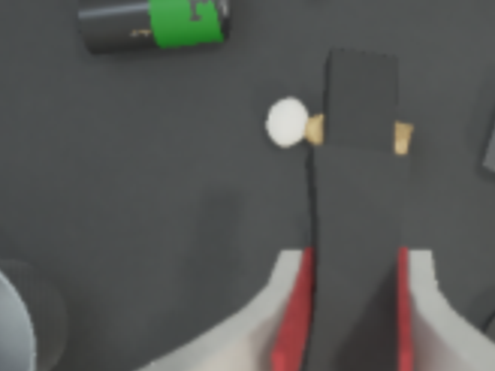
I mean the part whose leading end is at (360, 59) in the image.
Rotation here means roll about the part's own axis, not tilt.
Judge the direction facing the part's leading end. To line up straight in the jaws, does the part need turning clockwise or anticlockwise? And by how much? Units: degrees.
15° clockwise
